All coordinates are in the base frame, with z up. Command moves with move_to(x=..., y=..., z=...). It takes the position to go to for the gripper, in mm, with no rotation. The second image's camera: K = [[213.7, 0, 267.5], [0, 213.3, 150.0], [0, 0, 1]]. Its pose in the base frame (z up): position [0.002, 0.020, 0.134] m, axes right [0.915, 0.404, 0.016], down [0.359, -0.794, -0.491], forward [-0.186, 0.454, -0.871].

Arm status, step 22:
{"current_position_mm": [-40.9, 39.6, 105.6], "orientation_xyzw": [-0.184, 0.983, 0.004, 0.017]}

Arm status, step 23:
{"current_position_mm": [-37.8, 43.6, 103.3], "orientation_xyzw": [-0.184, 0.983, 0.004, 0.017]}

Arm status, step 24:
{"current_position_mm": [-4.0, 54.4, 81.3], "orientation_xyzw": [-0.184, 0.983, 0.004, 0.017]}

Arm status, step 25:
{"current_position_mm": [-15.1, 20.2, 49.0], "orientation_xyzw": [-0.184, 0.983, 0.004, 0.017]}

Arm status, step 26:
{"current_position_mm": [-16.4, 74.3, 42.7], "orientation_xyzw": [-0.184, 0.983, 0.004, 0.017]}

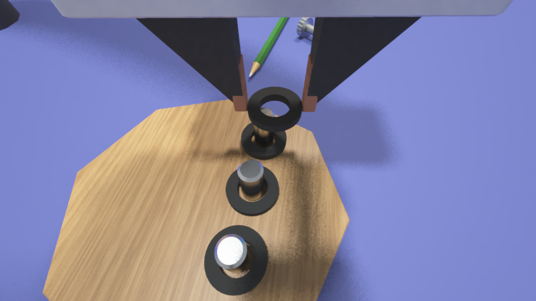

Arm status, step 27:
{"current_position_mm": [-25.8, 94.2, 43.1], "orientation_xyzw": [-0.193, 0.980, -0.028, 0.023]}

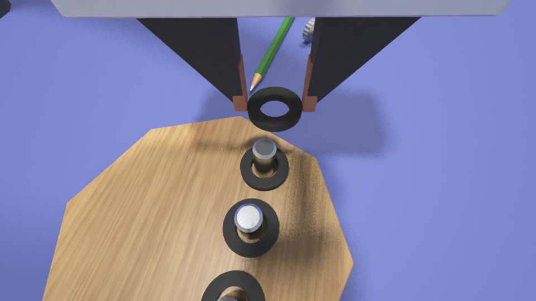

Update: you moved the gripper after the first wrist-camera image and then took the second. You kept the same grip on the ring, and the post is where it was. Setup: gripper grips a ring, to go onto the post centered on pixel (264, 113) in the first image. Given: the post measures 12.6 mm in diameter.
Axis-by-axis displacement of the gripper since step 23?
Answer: [12.0, 50.6, -60.2]

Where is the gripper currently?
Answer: [-25.8, 94.2, 43.1]

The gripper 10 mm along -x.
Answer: move_to(x=-35.8, y=94.2, z=43.1)
